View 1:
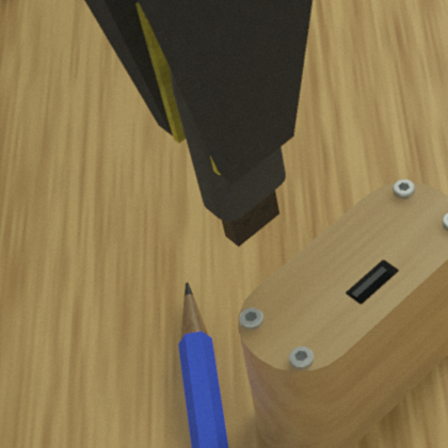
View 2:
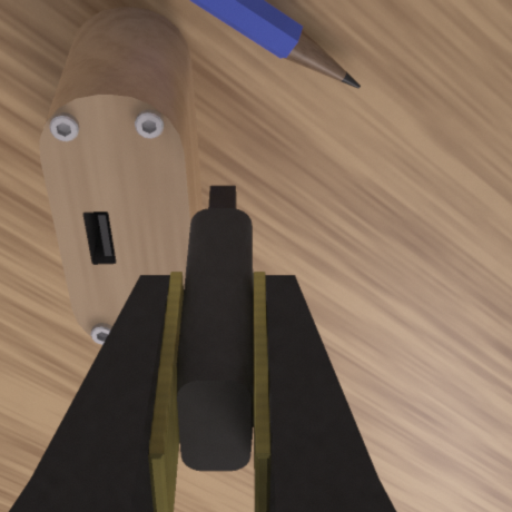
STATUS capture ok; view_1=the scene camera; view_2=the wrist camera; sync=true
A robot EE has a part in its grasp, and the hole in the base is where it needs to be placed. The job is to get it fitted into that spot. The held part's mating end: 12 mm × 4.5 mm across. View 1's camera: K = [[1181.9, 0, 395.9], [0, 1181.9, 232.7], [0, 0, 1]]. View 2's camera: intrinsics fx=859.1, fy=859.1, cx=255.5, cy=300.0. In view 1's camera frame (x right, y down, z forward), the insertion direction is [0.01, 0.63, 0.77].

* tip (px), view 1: (252, 225)
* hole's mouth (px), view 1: (372, 281)
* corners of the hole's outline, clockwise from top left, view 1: (344, 293), (383, 258), (400, 270), (361, 305)
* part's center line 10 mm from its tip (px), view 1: (246, 196)
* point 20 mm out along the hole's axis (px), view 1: (369, 221)
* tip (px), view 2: (223, 214)
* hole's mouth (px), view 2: (99, 238)
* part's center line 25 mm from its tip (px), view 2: (220, 300)
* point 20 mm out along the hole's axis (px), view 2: (86, 306)
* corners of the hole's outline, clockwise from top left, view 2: (82, 212), (108, 211), (116, 263), (92, 264)
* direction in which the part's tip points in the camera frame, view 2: [-0.01, -0.60, 0.80]
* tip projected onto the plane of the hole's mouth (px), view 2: (223, 185)
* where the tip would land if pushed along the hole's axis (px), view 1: (257, 252)
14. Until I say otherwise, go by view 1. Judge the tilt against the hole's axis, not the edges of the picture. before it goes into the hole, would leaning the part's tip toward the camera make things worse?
no
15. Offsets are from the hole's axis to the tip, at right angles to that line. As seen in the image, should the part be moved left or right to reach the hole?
Right
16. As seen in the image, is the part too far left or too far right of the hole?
Too far left
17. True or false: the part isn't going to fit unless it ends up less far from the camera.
True
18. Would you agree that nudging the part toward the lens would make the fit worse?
No
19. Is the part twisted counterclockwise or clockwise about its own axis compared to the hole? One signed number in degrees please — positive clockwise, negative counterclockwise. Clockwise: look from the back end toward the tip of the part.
2
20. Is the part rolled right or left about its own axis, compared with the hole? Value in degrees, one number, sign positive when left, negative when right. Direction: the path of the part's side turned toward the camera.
2
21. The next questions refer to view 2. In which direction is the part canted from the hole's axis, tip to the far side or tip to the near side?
far side
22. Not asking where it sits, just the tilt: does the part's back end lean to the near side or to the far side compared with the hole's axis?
near side
